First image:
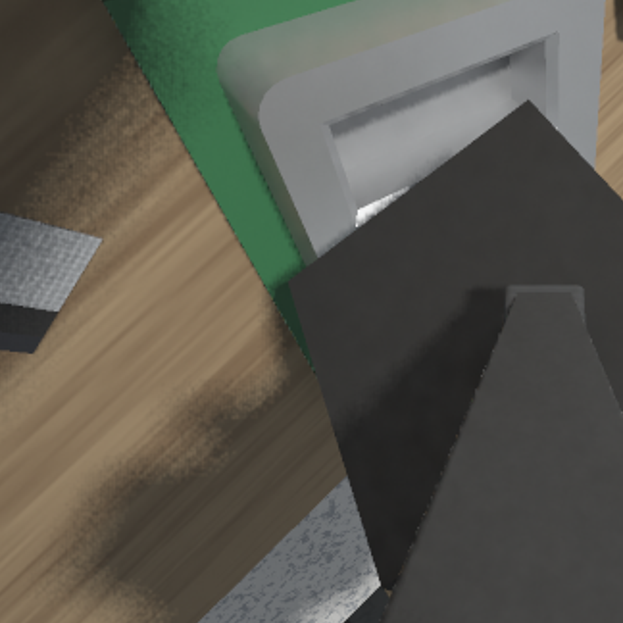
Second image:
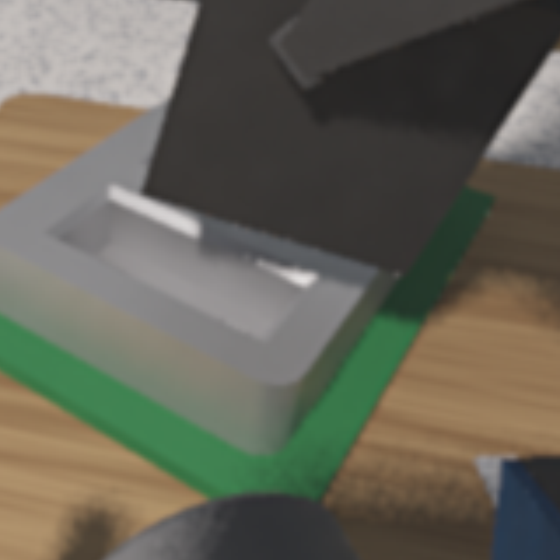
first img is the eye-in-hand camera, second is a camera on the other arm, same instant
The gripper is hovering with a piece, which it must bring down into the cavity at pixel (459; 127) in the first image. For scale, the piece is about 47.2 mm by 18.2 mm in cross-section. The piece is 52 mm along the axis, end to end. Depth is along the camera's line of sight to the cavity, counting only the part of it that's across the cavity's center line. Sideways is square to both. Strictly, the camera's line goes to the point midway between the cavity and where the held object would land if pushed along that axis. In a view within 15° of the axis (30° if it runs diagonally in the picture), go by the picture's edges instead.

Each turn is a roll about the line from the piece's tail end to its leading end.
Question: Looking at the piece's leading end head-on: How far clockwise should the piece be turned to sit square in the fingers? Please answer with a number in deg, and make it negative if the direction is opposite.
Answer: -25

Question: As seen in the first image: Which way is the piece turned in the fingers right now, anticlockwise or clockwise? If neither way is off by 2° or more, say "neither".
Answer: Anticlockwise
